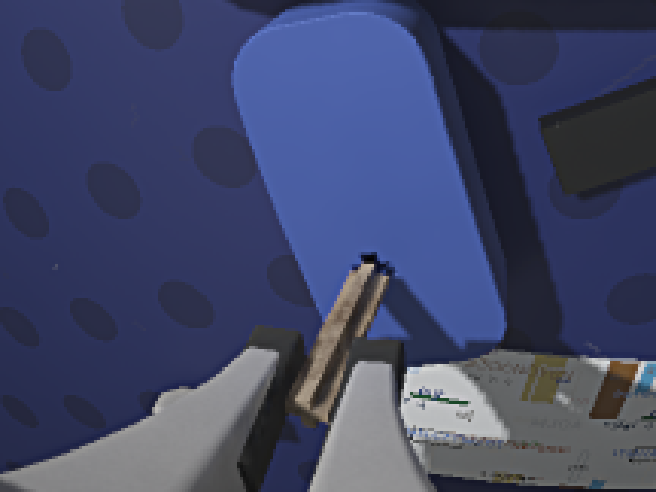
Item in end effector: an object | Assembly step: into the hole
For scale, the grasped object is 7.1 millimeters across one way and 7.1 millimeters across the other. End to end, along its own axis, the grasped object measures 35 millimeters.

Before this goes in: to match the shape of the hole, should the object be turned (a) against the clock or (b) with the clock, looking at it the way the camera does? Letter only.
a
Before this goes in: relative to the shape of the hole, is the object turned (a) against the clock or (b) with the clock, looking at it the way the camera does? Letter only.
b
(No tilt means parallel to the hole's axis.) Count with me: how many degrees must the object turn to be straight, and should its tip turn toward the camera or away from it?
6 degrees, away from the camera.
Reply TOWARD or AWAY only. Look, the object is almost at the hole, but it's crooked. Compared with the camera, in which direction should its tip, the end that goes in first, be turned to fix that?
AWAY
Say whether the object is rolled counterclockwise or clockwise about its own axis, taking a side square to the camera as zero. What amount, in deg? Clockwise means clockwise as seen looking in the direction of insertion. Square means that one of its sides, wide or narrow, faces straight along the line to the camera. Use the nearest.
Counterclockwise, 22 deg
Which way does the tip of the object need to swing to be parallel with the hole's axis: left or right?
Left
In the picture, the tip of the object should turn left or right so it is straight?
left
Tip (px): (369, 277)
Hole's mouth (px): (374, 270)
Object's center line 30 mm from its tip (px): (316, 391)
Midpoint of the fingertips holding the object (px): (330, 350)
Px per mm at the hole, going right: 5.3
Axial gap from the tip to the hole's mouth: 2.7 mm
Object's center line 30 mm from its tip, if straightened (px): (336, 384)
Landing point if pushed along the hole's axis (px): (372, 270)
